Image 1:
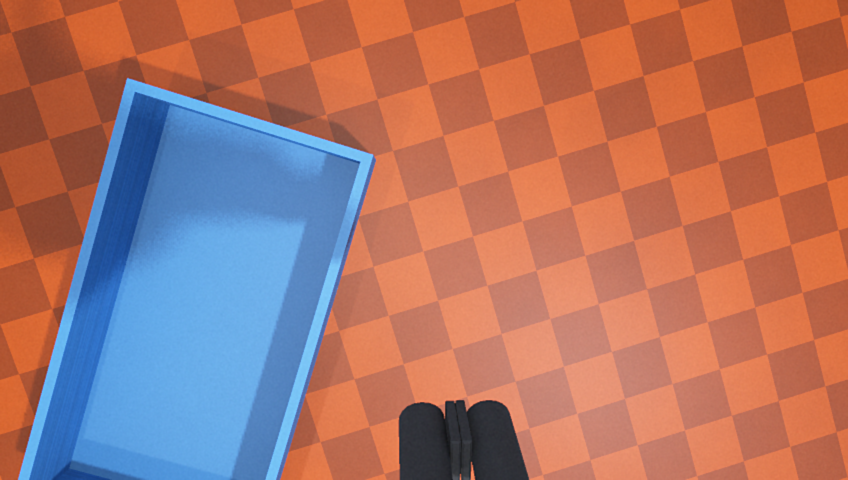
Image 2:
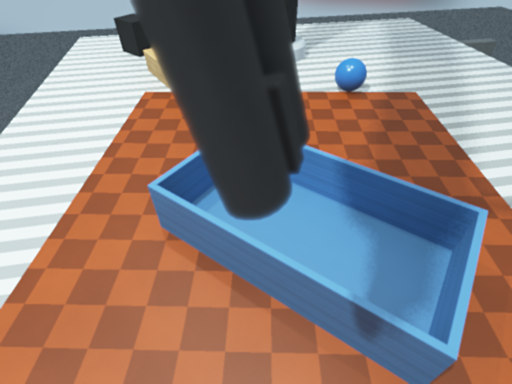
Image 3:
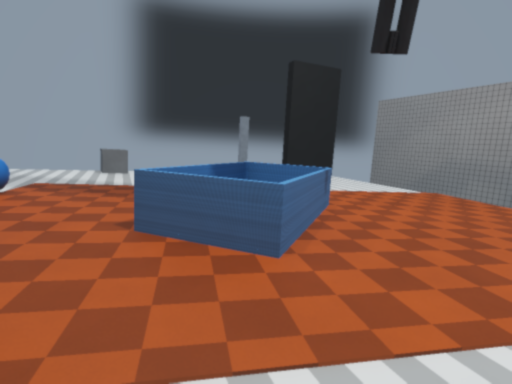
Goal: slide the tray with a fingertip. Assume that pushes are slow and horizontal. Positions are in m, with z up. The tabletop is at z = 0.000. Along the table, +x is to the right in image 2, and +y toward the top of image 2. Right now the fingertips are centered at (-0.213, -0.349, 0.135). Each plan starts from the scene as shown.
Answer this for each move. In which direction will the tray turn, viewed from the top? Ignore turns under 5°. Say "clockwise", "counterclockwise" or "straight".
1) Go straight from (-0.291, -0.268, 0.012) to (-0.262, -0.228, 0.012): clockwise
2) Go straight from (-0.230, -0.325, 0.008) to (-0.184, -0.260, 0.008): straight
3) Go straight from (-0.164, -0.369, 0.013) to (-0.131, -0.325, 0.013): counterclockwise
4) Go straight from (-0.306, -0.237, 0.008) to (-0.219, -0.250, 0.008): straight
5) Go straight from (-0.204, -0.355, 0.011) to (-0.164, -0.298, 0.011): counterclockwise
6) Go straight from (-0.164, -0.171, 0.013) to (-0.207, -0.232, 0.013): counterclockwise
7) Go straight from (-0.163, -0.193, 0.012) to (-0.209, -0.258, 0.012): counterclockwise
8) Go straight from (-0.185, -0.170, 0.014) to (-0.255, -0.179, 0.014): counterclockwise
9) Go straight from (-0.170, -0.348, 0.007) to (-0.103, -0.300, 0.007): counterclockwise
